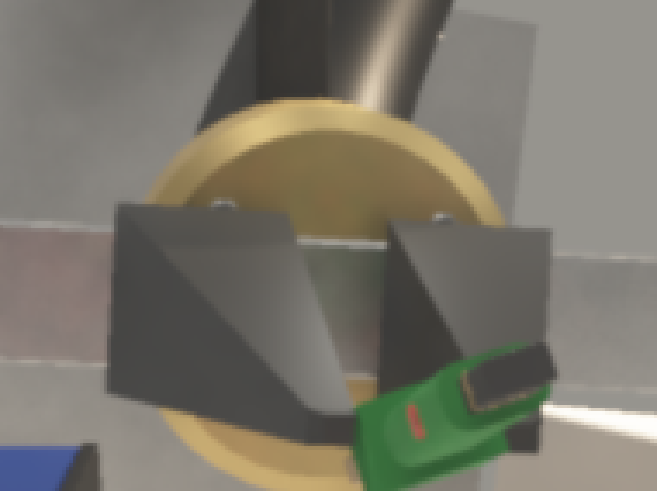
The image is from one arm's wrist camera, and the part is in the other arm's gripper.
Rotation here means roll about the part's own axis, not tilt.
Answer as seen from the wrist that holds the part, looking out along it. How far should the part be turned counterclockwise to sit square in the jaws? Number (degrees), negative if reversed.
21
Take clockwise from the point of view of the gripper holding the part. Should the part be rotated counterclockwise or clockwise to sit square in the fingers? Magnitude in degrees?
21 deg counterclockwise
